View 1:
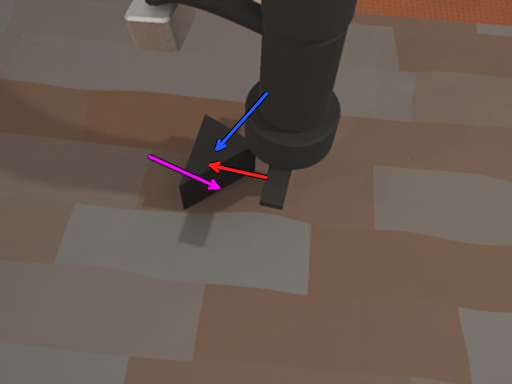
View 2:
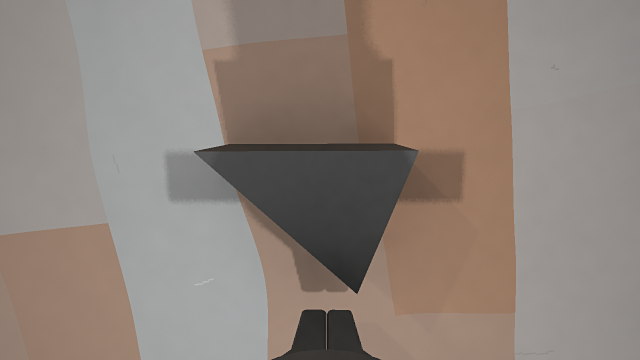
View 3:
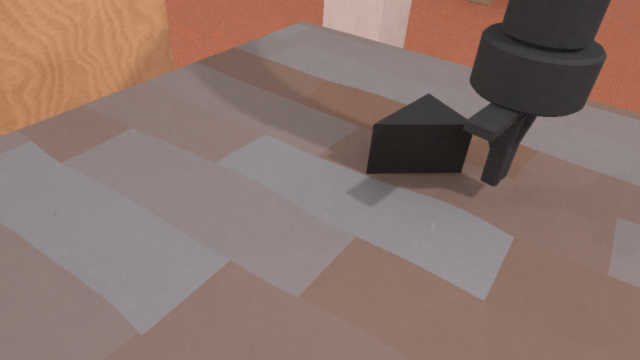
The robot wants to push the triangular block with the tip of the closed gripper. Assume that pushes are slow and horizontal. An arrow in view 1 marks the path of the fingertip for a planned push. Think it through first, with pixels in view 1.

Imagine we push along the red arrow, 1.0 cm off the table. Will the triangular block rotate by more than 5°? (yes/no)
Center of mass: [215, 160]
Path: [266, 177] to [210, 165]
Looking along the push, its line passes 0.1 cm right of the center of mass.
The fingertip meets that side 43° from head-on, so it slides along it, and the force ends up right of the center of mass.
That turns it counterclockwise.
Answer: yes
